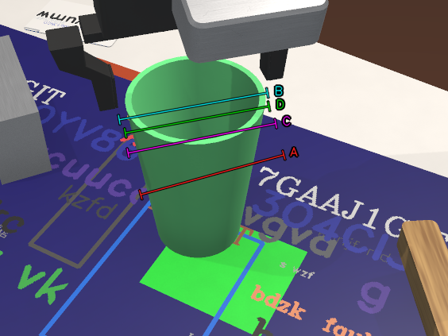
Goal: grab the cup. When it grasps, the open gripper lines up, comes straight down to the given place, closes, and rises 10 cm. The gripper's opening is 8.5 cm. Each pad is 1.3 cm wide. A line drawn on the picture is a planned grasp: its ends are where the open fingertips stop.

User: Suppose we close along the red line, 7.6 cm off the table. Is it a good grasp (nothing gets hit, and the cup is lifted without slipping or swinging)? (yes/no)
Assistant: no
